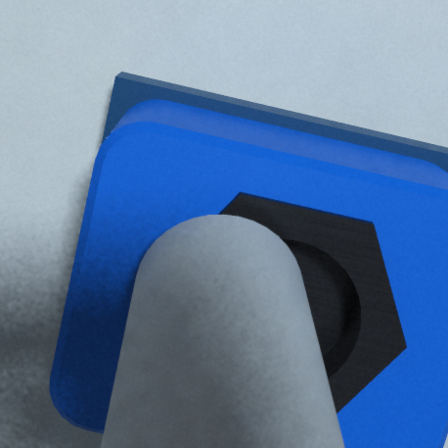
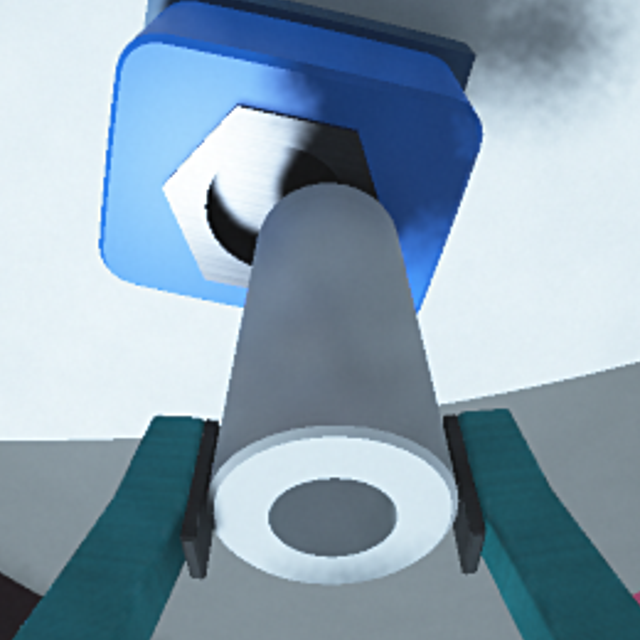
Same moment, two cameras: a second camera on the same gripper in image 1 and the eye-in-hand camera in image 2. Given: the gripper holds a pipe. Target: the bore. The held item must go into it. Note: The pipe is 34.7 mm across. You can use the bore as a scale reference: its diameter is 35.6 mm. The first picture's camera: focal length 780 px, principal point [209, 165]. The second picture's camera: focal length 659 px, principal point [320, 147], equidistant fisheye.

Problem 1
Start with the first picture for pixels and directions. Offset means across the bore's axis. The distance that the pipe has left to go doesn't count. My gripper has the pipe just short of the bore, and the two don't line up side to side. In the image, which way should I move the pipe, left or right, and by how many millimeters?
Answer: Right, 11.6 mm
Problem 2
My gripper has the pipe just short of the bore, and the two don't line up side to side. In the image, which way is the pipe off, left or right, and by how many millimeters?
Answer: Left, 11.6 mm
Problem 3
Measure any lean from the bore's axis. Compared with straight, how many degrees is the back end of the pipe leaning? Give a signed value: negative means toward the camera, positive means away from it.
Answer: +5.9°
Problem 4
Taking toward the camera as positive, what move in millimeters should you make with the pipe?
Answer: -9.4 mm
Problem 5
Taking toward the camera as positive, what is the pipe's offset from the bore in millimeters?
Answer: 9.4 mm
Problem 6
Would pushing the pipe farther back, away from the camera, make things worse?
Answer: No
